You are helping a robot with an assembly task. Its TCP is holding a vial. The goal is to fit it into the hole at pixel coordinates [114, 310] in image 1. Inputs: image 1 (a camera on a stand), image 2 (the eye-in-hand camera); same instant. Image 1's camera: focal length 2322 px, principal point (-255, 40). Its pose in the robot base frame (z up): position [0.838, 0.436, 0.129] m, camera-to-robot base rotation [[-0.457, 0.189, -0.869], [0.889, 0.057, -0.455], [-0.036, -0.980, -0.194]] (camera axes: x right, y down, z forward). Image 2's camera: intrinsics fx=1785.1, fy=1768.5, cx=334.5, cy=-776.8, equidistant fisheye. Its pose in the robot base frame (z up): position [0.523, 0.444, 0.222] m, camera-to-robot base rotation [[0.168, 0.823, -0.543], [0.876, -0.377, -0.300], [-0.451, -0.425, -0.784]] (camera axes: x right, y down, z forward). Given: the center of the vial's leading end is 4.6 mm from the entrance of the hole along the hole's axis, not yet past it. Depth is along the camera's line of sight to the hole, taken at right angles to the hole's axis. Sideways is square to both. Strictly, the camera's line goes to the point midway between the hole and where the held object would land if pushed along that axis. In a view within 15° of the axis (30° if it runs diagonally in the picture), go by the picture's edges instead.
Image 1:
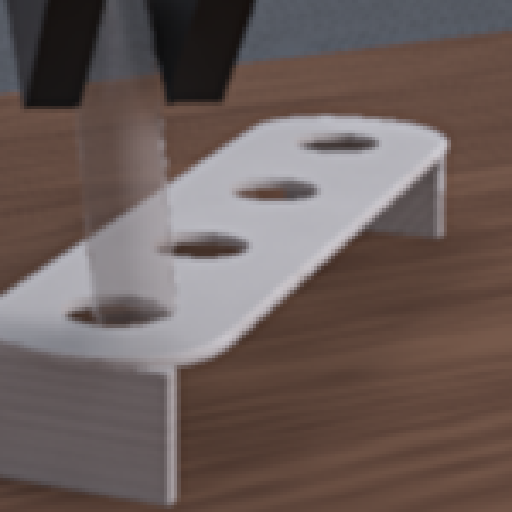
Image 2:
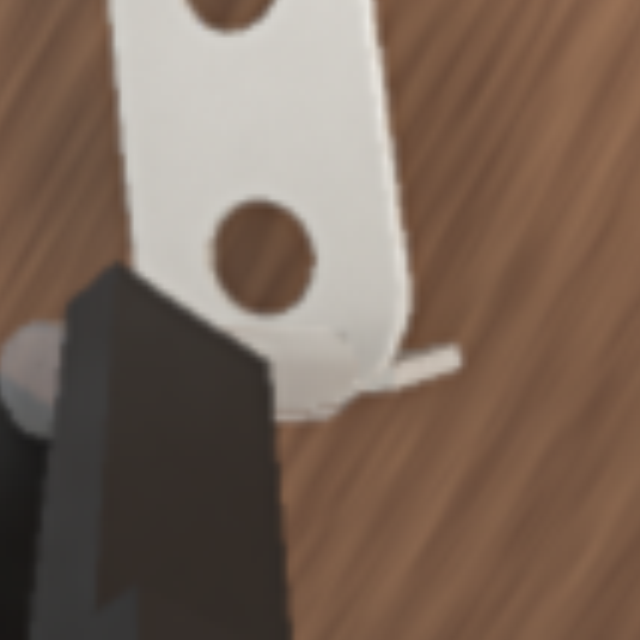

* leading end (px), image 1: (135, 316)
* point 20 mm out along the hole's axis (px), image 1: (113, 179)
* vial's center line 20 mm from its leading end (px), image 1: (123, 175)
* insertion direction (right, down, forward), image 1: [0.04, 0.98, 0.19]
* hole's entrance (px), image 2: (258, 258)
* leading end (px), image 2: (321, 370)
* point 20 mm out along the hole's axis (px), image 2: (172, 269)
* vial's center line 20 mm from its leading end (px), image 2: (214, 376)
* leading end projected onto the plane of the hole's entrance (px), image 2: (339, 366)
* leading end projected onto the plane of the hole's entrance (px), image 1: (135, 348)

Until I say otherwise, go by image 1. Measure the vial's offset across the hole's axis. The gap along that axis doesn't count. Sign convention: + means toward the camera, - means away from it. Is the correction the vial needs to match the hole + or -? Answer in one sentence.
The correction is -.

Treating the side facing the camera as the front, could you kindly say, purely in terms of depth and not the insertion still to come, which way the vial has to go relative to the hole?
Toward the back

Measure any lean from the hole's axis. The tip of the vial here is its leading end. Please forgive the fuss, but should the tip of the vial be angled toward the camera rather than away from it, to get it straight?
No

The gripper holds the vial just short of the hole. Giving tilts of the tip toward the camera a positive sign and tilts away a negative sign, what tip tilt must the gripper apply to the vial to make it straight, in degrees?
-8°
